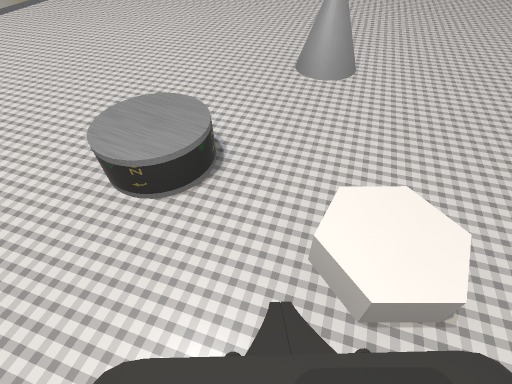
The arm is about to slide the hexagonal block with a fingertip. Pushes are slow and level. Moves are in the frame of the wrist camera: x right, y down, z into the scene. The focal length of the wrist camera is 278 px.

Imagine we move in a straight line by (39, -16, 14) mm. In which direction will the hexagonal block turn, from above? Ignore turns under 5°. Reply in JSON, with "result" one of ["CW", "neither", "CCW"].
{"result": "neither"}

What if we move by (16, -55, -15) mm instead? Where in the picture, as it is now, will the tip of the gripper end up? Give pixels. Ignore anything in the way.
(322, 189)

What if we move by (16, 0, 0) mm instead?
(313, 309)

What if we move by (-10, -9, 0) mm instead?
(258, 289)
